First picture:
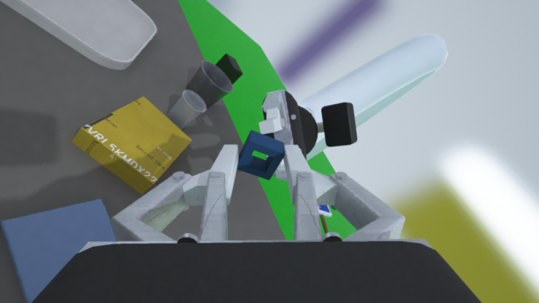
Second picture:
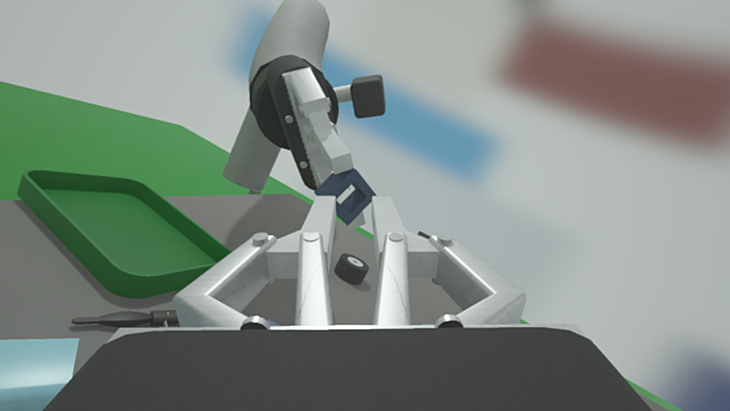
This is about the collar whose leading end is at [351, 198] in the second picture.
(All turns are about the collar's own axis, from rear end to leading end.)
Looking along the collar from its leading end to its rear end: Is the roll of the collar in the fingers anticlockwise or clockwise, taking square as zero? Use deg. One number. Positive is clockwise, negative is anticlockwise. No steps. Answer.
-23.1

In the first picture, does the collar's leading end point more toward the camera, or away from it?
Away

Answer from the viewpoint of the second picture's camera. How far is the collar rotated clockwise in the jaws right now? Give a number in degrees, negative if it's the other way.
-23.1

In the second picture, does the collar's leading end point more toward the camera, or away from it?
Toward
